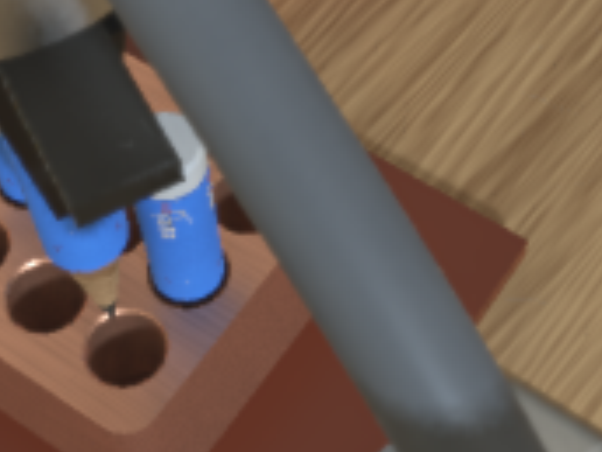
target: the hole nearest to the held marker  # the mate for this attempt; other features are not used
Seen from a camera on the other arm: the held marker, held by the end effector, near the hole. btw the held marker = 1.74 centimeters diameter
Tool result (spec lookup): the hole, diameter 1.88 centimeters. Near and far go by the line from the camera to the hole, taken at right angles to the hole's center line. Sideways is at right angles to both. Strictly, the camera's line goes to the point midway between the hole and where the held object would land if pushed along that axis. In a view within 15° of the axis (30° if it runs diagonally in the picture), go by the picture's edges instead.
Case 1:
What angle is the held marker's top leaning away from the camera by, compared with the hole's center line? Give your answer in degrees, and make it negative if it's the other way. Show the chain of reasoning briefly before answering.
Lower end at (111,314)
30 mm back along its center line: (90,249)
If it were straight, that would be at (90,249)
The difference has a component of 0.0 px toward the camera
At about 4.23 px/mm, that's 0.0 / 4.23 = 0.0 mm
Its top leans asin(0.0 / 30) = 0° that way
Final answer: 0

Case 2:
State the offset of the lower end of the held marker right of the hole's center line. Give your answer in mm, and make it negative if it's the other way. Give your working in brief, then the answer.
Lower end at (111,314), hole at (125,347)
Gap along the axis ≈ 17.5 mm
Pushed straight in, it lands at (122,347)
Its miss has a component of 3.4 px left
Scale that way ≈ 4.35 px/mm
Offset = 3.4 / 4.35 = 0.8 mm
Final answer: -0.8

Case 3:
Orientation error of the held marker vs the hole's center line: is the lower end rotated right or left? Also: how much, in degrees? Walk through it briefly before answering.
Lower end at (111,314)
30 mm back along its center line: (90,249)
If it were straight, that would be at (90,249)
The difference has a component of 0.0 px left
At about 4.96 px/mm, that's 0.0 / 4.96 = 0.0 mm
Its top leans asin(0.0 / 30) = 0° that way
Final answer: 0°

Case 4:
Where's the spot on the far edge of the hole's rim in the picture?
(114,313)

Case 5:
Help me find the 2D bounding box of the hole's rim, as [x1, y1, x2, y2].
[85, 311, 165, 385]

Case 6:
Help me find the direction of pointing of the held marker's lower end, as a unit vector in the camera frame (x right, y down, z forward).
[0.02, 0.51, 0.86]

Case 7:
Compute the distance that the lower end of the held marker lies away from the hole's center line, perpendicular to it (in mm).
0.8 mm
